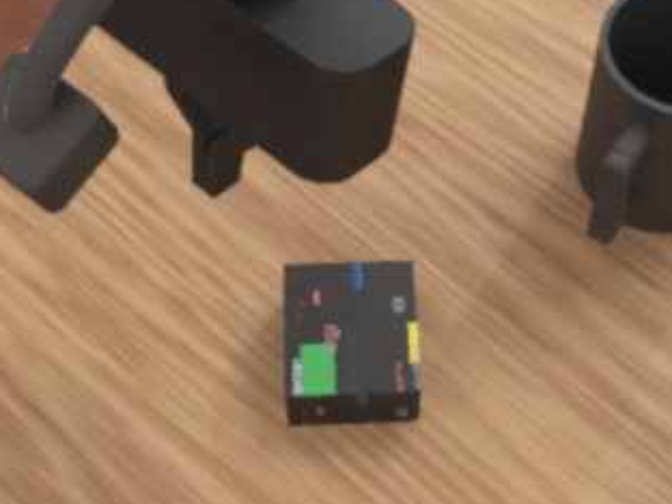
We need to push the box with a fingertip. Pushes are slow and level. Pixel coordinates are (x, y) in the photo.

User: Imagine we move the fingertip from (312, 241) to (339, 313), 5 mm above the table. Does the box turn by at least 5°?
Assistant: No.
